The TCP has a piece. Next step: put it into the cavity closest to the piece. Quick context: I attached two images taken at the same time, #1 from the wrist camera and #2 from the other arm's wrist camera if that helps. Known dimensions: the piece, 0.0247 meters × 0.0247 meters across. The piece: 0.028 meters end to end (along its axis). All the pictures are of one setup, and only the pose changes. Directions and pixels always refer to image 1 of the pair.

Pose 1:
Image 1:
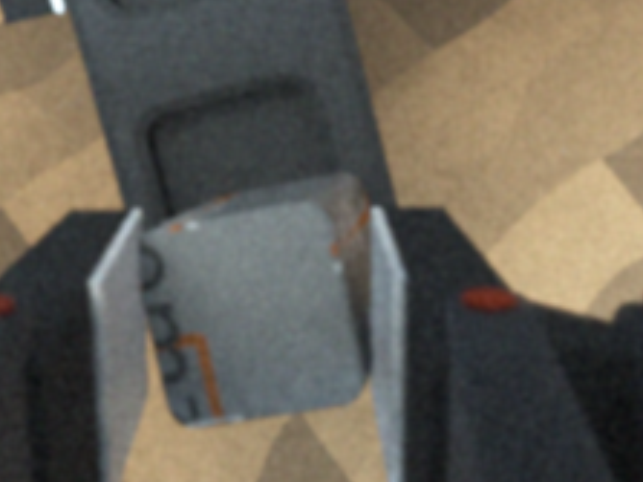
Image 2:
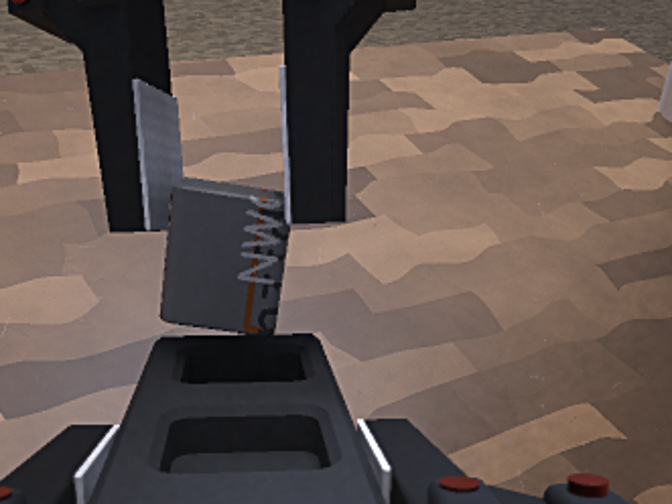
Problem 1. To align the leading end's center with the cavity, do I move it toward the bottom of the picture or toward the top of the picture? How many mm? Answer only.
up, 12 mm

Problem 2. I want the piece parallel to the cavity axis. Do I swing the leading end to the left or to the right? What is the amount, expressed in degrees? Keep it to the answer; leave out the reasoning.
left, 9°

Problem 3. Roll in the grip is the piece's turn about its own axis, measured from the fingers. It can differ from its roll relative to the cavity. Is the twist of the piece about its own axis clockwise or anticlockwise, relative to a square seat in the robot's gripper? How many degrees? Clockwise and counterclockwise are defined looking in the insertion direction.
anticlockwise, 12°

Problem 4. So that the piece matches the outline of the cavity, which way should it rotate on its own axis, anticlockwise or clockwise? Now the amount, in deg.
anticlockwise, 2°

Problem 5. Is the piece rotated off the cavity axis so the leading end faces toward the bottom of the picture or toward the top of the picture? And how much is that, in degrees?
up, 1°

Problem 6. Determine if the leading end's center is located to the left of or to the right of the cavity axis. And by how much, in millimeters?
right, 8 mm

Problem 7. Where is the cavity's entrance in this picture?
[243, 182]

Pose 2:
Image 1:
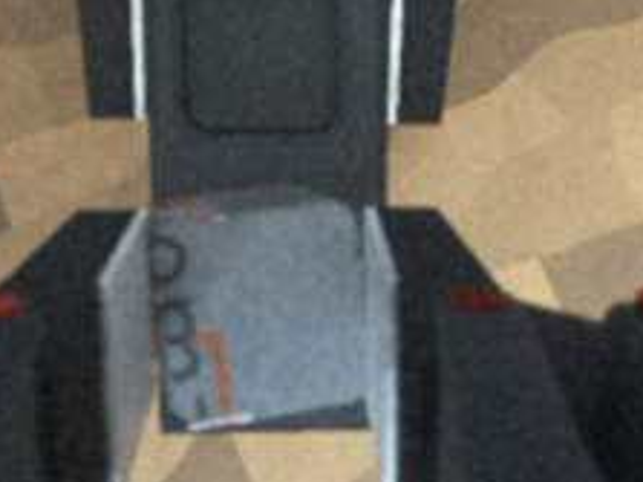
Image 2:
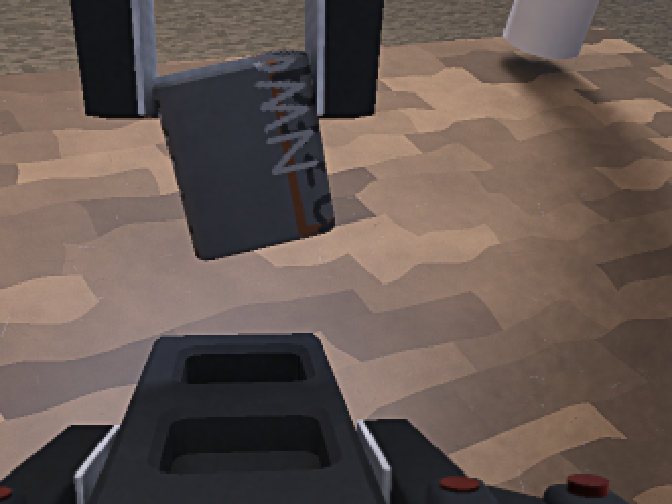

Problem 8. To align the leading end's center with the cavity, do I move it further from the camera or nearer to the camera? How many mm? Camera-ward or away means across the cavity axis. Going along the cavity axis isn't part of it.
further, 13 mm

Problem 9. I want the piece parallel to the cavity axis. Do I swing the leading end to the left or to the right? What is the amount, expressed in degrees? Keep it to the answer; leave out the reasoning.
right, 10°

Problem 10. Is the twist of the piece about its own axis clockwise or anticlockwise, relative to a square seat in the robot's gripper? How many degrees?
anticlockwise, 6°

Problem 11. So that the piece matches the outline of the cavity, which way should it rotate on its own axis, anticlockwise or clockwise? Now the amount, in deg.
clockwise, 5°

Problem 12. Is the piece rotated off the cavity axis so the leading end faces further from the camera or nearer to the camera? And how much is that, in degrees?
further, 9°

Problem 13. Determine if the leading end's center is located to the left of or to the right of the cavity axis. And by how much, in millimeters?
left, 5 mm

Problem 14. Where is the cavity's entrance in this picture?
[263, 299]
